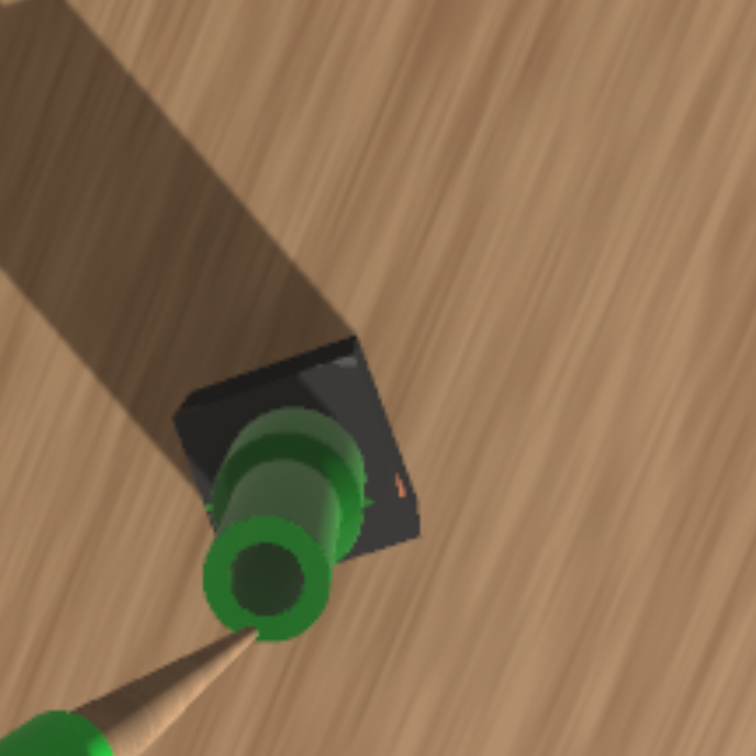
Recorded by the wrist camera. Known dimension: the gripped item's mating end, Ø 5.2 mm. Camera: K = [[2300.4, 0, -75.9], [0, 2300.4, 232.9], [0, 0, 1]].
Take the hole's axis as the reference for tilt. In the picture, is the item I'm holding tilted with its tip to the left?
No
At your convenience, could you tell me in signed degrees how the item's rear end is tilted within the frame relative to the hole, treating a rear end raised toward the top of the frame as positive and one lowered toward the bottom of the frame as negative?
-3°
